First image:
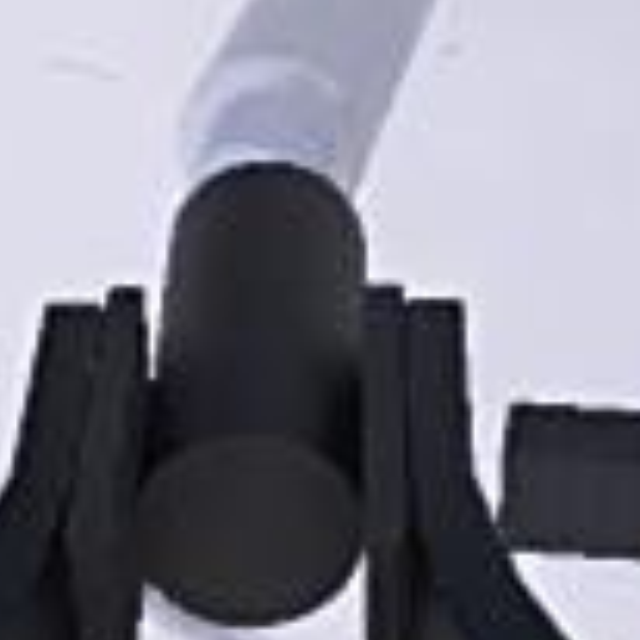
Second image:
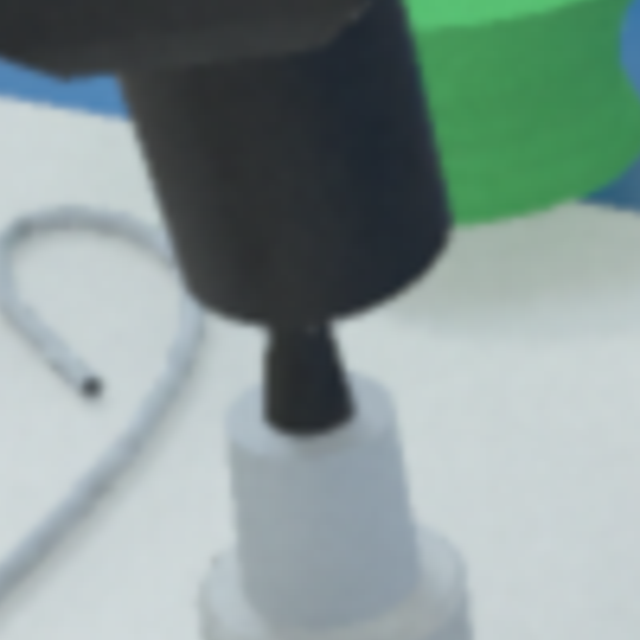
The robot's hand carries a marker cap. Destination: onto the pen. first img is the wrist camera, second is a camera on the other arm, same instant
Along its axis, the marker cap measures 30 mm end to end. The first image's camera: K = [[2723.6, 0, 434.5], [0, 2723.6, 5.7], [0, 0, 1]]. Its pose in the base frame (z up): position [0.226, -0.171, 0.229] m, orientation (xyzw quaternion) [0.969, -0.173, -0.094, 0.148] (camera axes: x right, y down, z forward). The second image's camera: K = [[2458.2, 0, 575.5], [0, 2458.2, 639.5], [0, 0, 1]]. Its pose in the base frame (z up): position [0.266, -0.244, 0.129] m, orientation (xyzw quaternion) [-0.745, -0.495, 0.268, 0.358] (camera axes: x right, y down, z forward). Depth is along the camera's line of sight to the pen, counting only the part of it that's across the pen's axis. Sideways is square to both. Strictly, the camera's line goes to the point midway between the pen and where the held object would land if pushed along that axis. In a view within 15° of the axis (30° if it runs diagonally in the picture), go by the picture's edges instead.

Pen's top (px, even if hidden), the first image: (222, 240)
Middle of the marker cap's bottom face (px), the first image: (267, 244)
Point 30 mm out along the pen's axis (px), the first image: (105, 469)
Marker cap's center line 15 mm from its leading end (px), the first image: (259, 377)
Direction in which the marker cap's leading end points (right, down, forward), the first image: [-0.02, -0.41, 0.91]
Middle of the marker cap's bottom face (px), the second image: (317, 245)
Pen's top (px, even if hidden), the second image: (294, 294)
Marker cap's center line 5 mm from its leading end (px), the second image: (291, 148)
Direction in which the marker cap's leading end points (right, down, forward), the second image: [0.14, 0.69, 0.71]
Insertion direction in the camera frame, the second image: [0.05, 0.80, 0.60]
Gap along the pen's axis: 4.3 mm
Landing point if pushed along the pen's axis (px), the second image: (328, 334)
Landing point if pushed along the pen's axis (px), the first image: (281, 216)
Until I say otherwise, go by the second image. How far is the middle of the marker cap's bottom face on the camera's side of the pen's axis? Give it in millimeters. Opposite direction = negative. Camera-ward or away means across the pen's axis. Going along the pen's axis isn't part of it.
4.0
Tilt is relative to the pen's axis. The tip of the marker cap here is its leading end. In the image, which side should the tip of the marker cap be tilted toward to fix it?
Left
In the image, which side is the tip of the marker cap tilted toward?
Right
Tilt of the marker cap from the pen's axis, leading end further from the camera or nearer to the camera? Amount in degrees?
8 deg further
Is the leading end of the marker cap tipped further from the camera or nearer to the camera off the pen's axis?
Further
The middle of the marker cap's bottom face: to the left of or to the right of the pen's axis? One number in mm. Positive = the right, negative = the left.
1.3
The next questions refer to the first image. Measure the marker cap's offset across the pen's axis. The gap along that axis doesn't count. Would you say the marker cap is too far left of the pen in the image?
No
